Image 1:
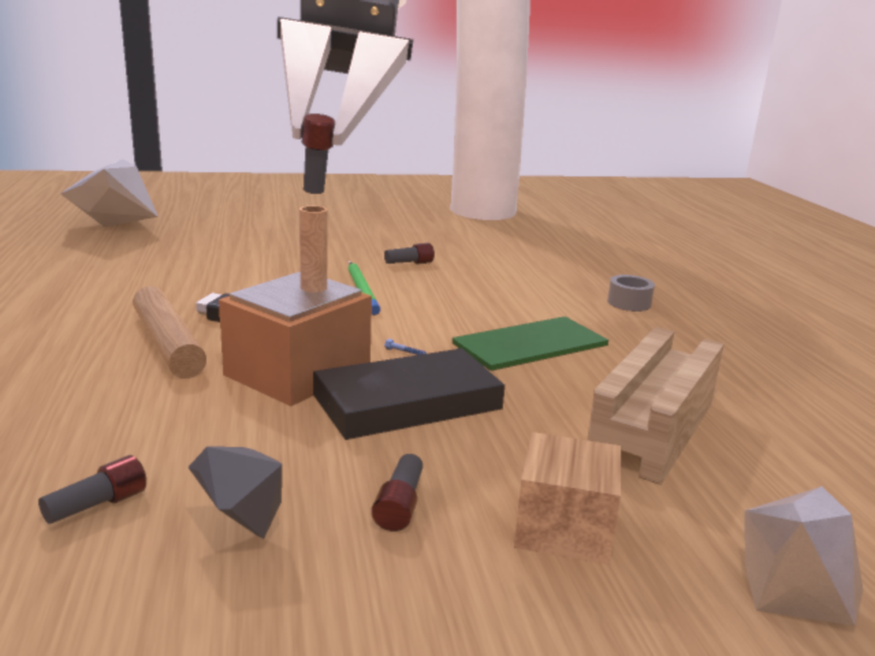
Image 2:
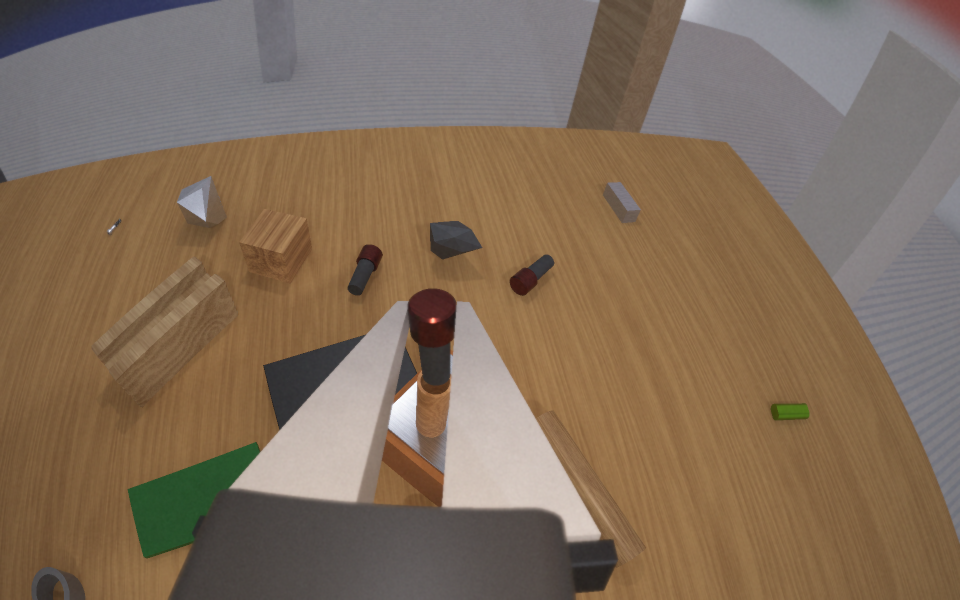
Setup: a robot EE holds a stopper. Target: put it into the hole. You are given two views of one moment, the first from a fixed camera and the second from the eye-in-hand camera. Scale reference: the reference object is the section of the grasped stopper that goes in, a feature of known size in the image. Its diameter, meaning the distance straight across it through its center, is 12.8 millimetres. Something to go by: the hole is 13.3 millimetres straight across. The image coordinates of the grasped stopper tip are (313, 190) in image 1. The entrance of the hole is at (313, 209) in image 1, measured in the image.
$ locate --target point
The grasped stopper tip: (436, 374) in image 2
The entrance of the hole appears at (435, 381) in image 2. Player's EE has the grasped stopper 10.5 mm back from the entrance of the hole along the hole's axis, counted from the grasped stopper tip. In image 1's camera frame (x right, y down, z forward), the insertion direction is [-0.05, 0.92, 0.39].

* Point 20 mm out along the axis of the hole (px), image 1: (313, 174)
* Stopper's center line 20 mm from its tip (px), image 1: (316, 156)
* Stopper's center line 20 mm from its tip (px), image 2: (434, 343)
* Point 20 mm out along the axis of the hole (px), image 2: (437, 358)
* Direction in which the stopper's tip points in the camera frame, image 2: [-0.01, 0.73, 0.68]
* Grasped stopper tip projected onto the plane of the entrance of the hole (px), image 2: (435, 385)
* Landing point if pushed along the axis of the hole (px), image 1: (313, 208)

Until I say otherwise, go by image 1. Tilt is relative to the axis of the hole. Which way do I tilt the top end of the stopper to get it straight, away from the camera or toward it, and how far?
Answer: Away from the camera, 9.2 degrees

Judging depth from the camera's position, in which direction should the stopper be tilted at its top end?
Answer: Away from the camera's position

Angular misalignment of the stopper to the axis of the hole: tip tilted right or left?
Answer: Left

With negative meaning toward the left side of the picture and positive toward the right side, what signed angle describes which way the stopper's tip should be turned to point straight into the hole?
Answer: +4.6°

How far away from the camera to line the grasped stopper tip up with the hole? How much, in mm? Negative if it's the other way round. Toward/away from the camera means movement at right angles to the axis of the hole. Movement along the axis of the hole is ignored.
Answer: -2

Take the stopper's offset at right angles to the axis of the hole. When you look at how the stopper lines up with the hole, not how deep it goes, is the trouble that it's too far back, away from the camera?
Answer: Yes

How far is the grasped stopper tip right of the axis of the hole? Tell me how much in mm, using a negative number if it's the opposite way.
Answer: 0
